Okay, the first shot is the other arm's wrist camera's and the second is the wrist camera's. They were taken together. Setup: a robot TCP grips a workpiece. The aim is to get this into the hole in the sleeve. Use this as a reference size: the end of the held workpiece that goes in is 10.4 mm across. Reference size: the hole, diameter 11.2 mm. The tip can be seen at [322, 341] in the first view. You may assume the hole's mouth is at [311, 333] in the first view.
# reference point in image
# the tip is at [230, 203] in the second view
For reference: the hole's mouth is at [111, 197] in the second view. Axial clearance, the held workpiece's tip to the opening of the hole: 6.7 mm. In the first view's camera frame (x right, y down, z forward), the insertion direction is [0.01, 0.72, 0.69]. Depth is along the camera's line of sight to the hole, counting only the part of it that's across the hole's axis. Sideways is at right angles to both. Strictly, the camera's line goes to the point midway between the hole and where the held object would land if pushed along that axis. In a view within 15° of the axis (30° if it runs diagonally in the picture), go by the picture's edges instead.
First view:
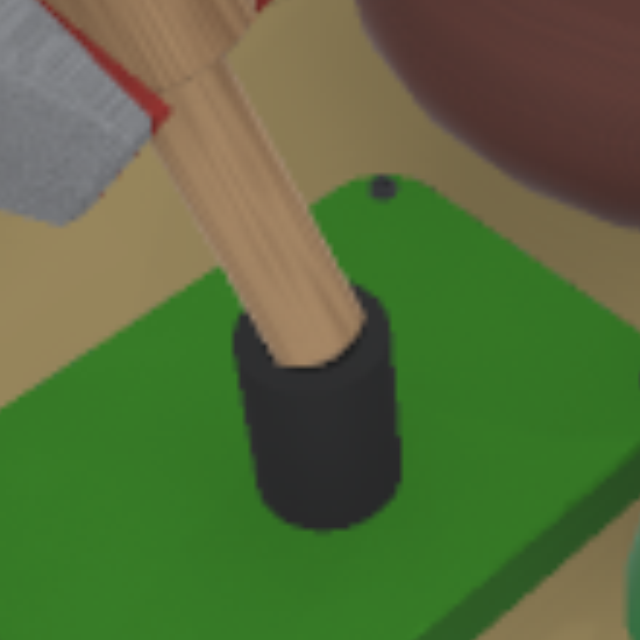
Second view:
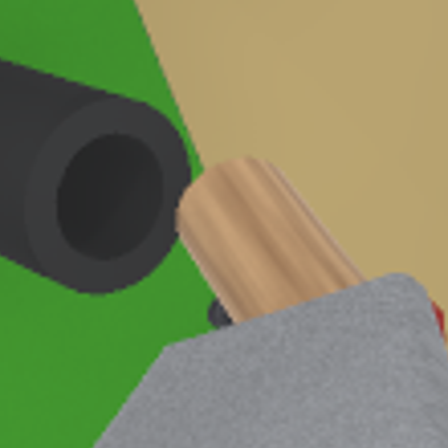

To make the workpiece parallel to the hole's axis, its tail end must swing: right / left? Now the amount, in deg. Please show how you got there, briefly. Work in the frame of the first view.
Tip at [322, 341]
30 mm back along its center line: [191, 106]
If it were straight, that would be at [295, 125]
The difference has a component of 102.7 px left
At about 10.63 px/mm, that's 102.7 / 10.63 = 9.7 mm
Its tail end leans asin(9.7 / 30) = 19° that way, so its tip points right
So: Right, 19°
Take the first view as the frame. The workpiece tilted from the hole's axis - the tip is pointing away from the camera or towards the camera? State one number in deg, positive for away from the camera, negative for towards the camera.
-15
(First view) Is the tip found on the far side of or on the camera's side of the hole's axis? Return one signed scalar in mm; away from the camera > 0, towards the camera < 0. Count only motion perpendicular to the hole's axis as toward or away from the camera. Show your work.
The first view: tip at [322, 341], hole at [311, 333]
The second view: tip at [230, 203], hole at [111, 197]
Let g be the gap along the axis, d the offset away from the first view's camera, and s the offset to the right in the first view
s ≈ 1.0 mm
In the first view it looks -1.0 mm out along the axis: 0.68 g + 0.73 d = -1.0
In the second view it looks 9.6 mm out along the axis: 0.62 g - 0.76 d - 0.21 s = 9.6
Solving: g = 6.6 mm, d = -7.5 mm
So: -7.5
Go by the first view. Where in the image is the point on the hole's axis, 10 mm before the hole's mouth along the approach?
[303, 269]
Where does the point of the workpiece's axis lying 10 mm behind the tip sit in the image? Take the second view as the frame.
[274, 266]
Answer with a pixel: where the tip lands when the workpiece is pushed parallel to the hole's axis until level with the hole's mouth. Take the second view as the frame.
[181, 187]
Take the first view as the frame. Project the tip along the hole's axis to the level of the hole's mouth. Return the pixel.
[327, 383]
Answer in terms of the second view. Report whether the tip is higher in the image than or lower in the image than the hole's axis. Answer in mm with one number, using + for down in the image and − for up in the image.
-2.9
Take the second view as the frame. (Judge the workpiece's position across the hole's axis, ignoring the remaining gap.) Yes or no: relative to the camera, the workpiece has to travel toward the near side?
Yes
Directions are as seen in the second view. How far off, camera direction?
7.0 mm too far from the camera.
